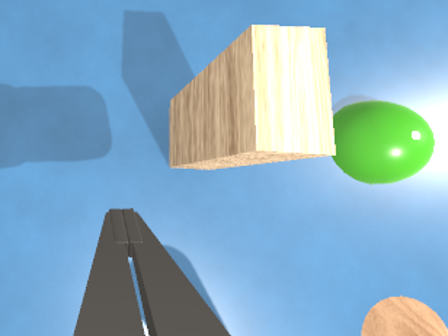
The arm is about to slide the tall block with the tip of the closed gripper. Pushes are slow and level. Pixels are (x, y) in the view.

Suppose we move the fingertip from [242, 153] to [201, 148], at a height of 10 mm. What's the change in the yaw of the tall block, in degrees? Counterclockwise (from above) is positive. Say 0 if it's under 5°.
-28
